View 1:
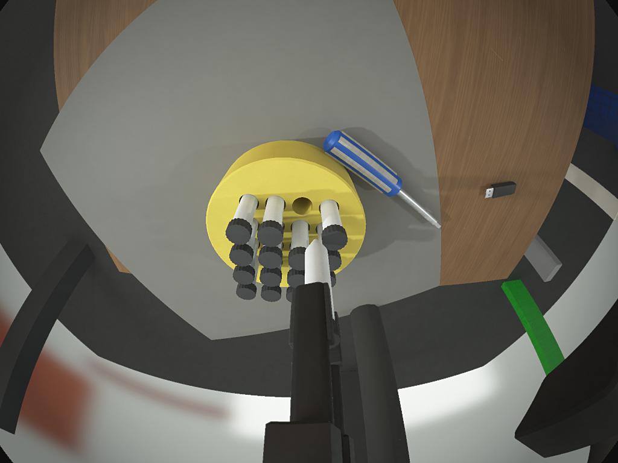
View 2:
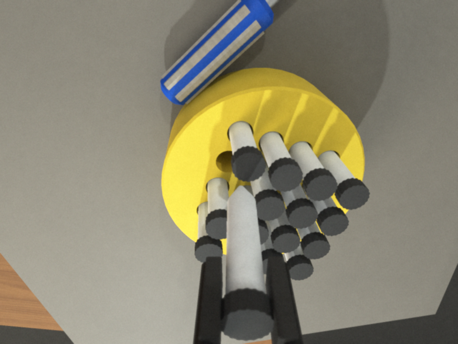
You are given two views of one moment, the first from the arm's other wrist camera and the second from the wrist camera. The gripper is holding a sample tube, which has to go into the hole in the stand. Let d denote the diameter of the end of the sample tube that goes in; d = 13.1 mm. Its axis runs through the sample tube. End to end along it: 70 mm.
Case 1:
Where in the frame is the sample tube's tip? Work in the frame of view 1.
(315, 241)

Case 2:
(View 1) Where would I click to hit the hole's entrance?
(302, 206)

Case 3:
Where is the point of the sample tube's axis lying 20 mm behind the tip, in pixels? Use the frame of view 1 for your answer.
(316, 262)

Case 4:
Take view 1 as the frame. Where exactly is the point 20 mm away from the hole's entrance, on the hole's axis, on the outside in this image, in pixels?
(302, 221)

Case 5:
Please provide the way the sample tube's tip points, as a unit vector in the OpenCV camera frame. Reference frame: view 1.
[0.00, -0.54, 0.84]

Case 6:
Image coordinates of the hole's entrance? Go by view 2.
(228, 161)

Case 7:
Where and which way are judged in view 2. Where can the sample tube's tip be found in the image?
(240, 188)

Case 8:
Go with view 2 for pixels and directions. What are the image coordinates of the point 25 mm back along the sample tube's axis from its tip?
(242, 222)

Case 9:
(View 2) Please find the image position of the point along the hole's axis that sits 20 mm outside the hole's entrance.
(230, 179)

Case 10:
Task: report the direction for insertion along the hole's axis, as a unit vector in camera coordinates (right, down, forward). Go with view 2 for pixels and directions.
[-0.08, -0.54, 0.84]

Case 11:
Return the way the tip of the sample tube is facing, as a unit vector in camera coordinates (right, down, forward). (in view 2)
[0.00, -0.54, 0.84]

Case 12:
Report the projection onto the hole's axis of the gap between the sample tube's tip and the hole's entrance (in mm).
39

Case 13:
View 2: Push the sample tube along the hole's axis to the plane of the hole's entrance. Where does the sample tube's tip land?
(233, 151)

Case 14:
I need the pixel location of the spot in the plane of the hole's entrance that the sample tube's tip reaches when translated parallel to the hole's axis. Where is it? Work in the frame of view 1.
(313, 207)

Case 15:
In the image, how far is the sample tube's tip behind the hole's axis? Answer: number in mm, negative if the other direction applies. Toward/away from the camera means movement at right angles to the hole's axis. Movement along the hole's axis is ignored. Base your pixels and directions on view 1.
+2

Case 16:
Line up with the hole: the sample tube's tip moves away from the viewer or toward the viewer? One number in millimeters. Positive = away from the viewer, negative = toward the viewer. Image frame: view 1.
-2

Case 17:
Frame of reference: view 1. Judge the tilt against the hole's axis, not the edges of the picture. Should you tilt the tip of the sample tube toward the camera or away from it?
toward

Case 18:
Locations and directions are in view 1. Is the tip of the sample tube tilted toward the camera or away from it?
away

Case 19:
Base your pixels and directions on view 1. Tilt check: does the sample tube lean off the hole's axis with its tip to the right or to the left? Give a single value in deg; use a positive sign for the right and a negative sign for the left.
+1

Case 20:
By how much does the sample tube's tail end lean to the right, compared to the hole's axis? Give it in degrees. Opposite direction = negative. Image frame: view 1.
-1

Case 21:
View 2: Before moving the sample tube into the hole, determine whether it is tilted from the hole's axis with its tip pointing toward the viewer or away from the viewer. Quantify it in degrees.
1° away
